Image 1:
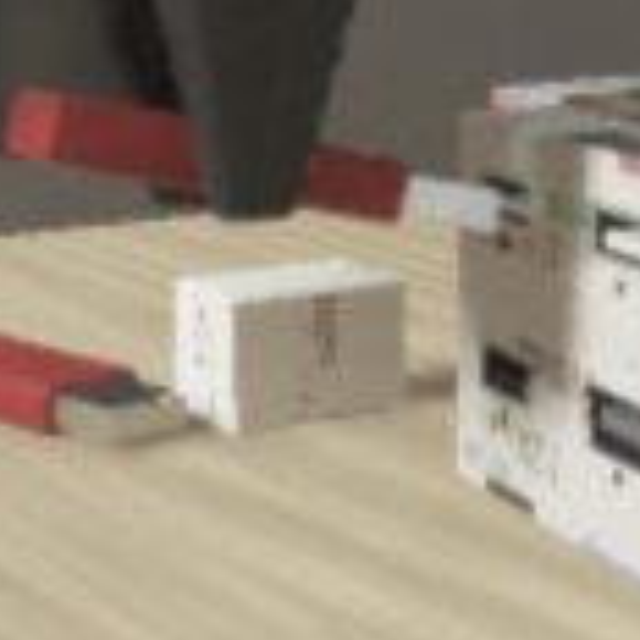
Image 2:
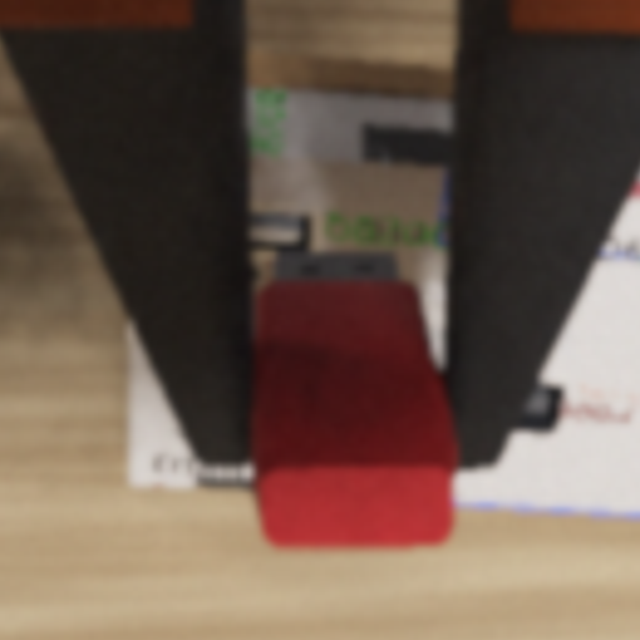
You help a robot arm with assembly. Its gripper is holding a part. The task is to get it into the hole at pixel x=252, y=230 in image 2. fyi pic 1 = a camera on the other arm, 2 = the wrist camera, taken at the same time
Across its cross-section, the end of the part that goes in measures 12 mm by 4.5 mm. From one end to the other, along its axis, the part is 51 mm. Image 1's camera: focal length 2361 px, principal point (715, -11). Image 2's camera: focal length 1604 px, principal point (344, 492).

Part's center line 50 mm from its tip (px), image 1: (40, 125)
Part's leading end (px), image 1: (474, 207)
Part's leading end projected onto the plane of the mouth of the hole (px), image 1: (538, 201)
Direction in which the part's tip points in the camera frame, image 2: [-0.04, -0.46, 0.89]
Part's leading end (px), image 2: (335, 271)
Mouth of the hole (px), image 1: (505, 199)
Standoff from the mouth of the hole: 8.1 mm
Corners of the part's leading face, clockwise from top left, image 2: (274, 250), (395, 249), (394, 292), (275, 293)
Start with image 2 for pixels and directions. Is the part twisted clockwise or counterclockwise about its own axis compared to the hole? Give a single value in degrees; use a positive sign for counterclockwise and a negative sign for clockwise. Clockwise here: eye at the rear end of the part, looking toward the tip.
4
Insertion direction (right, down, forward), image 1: [0.86, -0.03, 0.51]
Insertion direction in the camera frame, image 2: [0.01, -0.66, 0.75]
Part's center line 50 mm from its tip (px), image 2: (357, 503)
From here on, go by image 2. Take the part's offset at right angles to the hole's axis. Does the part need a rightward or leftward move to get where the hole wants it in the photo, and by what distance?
Leftward, 8.6 mm
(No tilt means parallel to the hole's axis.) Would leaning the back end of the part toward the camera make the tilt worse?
Yes
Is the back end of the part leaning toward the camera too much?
Yes
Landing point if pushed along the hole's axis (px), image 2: (336, 228)
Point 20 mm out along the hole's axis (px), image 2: (241, 344)
